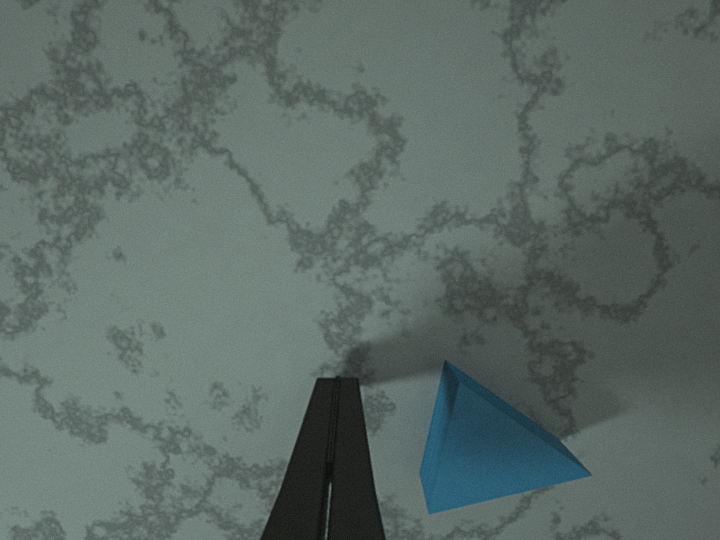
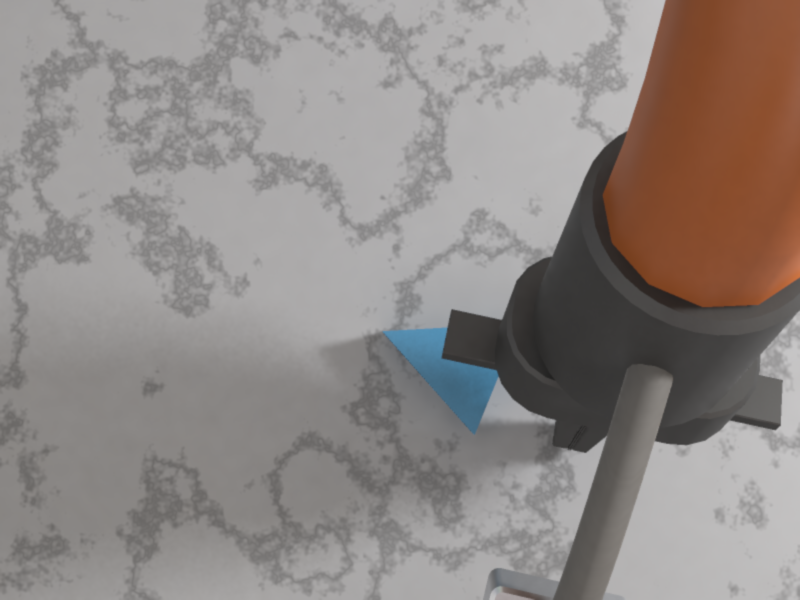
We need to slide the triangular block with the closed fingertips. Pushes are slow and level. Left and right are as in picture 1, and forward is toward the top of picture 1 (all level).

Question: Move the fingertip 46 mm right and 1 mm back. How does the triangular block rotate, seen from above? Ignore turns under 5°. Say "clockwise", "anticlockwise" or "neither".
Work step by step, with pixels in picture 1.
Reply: The push goes from (338, 386) to (460, 390).
In picture 1, it goes mostly right.
The center of mass is at (483, 440). Projected to the push's height, it's at (480, 435).
The push's line passes above the center of mass.
Pushing right, above the center of mass, turns it clockwise.
Answer: clockwise

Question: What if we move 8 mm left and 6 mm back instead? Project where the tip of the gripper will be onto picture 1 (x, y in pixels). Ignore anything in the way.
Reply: (318, 401)

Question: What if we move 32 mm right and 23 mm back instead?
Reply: (421, 442)
